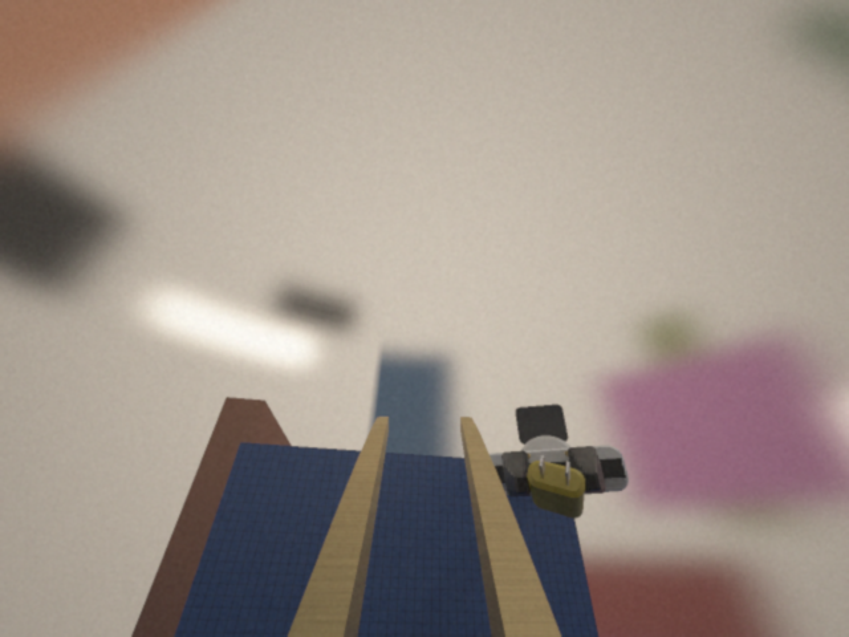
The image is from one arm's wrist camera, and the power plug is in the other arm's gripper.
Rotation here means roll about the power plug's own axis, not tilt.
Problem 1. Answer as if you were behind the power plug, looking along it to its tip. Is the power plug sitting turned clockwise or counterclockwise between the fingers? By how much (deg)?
18.4 degrees counterclockwise
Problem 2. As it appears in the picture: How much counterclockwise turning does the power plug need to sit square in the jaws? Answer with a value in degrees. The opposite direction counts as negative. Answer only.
18.4
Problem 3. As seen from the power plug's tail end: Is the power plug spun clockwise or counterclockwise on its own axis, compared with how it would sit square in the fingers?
counterclockwise
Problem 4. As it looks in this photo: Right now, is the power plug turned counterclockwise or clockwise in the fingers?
clockwise
